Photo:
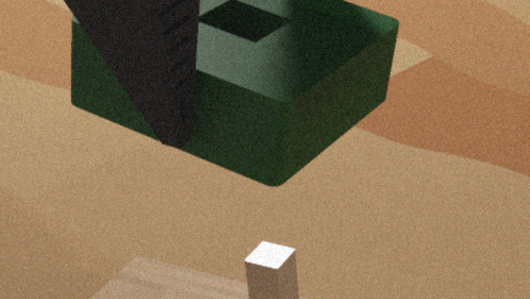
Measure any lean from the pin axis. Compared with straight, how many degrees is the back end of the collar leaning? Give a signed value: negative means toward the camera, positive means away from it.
-2°
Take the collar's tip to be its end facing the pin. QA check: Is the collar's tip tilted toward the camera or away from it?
The tip is tilted 2° away from the camera.
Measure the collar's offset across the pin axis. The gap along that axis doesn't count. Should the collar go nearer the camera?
No
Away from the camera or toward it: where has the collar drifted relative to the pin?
Toward it
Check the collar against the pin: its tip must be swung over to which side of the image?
Right
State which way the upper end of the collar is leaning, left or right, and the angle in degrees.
Right, 10 degrees
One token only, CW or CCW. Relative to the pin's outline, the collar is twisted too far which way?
CW
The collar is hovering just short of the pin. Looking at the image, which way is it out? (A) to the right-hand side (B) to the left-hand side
B
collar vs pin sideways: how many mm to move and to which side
3.9 mm, right
